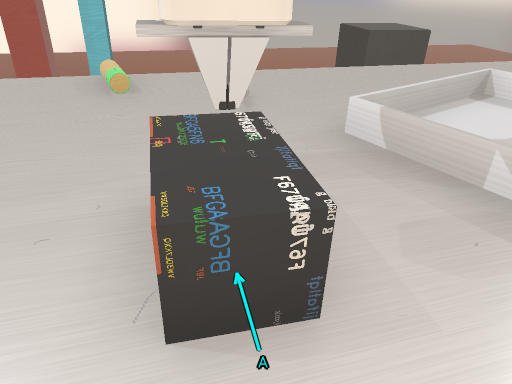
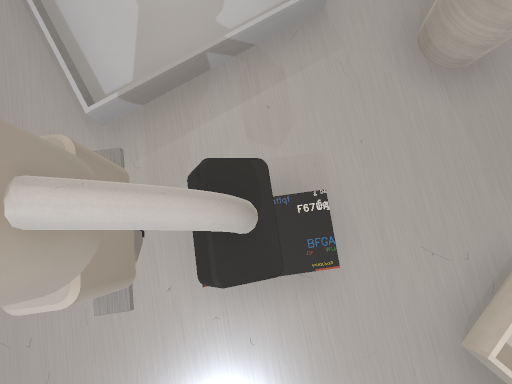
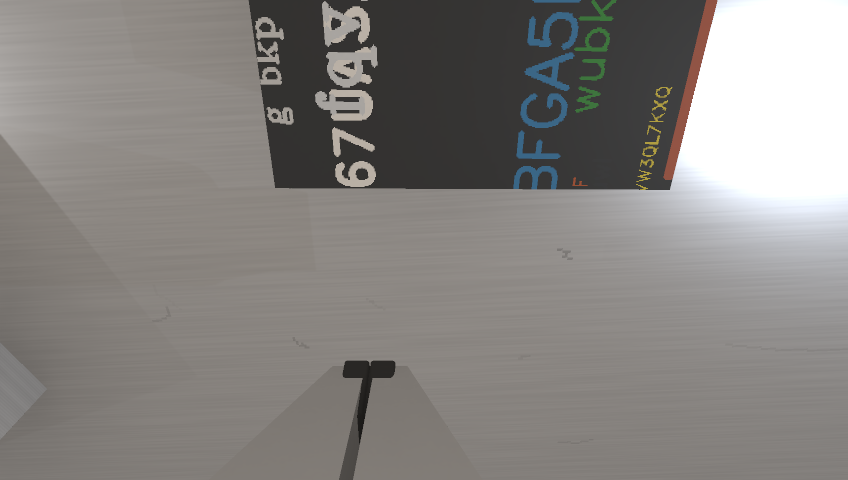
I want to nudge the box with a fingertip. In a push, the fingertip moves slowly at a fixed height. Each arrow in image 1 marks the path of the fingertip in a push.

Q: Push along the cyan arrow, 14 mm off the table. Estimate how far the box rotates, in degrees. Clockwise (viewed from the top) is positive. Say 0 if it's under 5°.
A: 0
